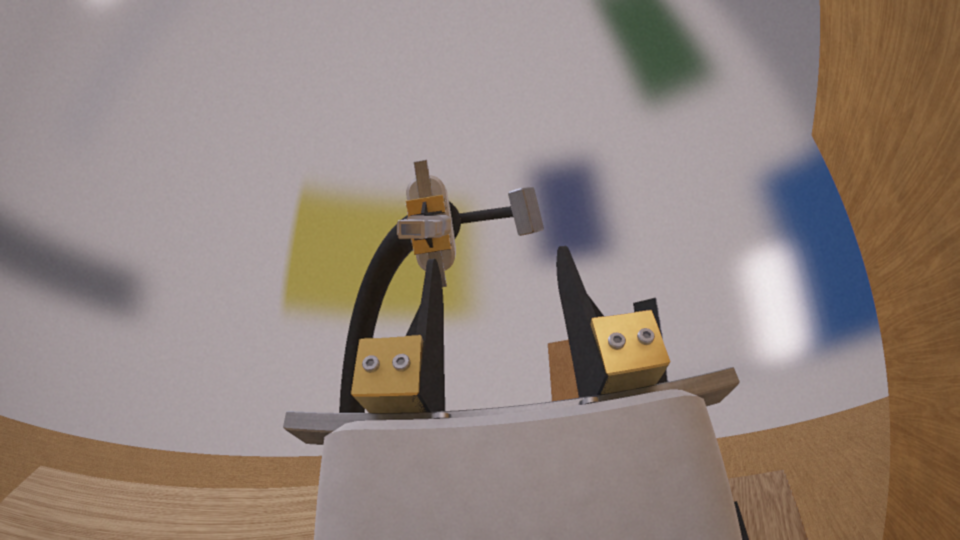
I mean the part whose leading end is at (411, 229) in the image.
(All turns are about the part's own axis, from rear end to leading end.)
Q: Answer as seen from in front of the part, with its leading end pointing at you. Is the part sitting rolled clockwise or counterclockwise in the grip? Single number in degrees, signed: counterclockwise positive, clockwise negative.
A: -9
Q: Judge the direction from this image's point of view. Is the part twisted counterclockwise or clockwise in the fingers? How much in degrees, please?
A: 9° clockwise
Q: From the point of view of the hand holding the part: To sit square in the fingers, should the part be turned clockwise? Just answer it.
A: Yes
